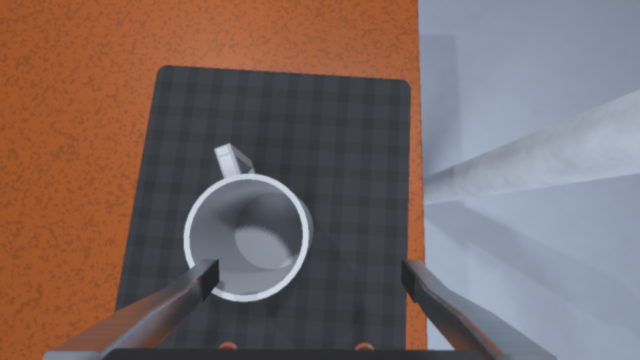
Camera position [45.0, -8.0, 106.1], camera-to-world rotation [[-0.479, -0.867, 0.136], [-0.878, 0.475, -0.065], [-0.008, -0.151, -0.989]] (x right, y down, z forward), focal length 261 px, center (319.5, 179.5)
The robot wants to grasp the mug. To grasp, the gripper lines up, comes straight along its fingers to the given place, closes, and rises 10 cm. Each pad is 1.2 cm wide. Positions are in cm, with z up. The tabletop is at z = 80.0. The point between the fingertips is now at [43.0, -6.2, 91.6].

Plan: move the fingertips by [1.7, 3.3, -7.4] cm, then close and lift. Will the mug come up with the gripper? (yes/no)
yes

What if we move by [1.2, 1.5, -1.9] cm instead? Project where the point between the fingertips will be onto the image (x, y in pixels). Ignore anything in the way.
[280, 259]

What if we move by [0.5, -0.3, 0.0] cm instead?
[309, 258]

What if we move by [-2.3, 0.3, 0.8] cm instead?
[325, 320]

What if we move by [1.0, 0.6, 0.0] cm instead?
[291, 259]

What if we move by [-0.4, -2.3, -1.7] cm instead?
[348, 251]

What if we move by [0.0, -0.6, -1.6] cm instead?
[321, 260]

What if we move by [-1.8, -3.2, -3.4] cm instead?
[368, 260]

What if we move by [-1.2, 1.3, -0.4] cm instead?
[298, 301]
